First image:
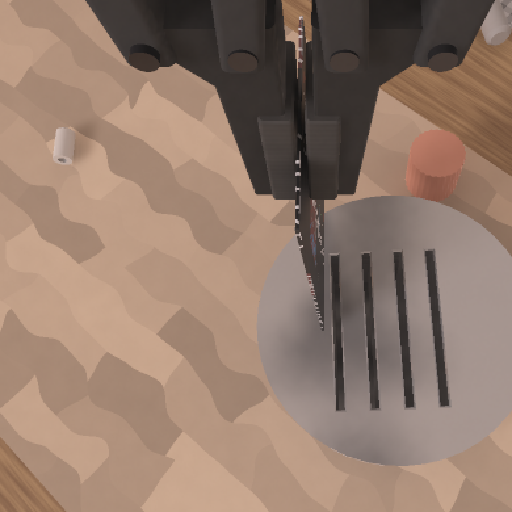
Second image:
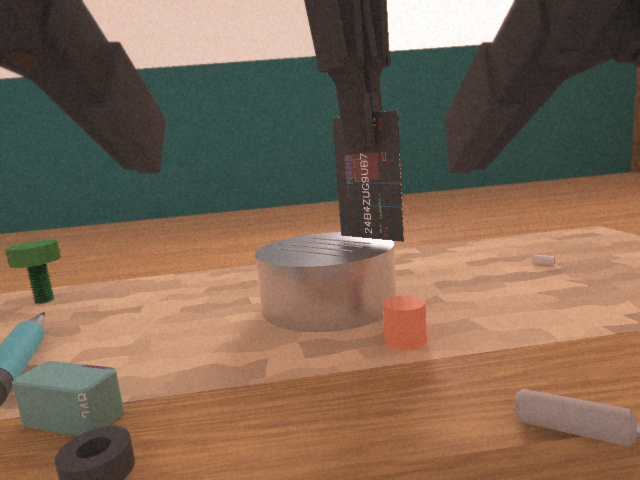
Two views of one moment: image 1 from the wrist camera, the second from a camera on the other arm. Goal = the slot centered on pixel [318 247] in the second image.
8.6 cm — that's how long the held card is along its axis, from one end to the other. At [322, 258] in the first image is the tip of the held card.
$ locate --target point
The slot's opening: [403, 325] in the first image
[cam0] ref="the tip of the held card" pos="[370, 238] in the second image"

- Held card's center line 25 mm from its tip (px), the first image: [318, 230]
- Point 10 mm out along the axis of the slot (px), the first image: [405, 318]
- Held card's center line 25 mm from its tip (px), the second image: [368, 203]
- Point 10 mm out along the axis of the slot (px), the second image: [317, 233]
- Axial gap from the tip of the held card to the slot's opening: 2.5 mm
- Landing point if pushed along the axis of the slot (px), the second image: [371, 241]
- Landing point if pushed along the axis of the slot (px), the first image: [323, 260]
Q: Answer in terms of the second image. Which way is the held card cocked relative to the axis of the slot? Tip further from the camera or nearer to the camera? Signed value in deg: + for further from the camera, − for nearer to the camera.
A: 0
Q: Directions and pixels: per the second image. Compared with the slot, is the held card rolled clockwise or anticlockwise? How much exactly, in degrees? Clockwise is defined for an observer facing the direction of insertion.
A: 2° clockwise
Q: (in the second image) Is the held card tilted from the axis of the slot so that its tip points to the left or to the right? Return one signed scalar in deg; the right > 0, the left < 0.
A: 0
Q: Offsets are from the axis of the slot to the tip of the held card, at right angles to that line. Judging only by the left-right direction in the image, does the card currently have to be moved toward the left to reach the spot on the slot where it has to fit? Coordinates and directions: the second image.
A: Yes
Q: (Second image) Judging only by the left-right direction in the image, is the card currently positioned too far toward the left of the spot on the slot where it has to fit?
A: No
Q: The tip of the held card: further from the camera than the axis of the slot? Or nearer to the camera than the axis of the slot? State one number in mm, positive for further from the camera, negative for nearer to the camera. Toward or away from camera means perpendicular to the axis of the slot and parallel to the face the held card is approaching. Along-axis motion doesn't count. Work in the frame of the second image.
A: 5.7
